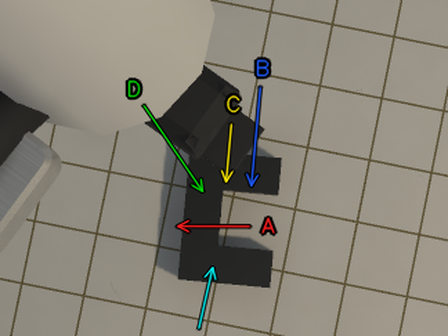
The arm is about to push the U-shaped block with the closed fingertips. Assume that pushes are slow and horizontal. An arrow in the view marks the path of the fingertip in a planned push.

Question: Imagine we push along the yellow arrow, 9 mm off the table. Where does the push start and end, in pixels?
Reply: From (231, 124) to (226, 181)

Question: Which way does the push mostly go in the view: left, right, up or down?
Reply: down

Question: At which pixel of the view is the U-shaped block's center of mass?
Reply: (223, 218)

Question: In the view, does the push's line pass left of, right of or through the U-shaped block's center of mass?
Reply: Through it

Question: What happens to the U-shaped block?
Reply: It slides along with almost no turn.
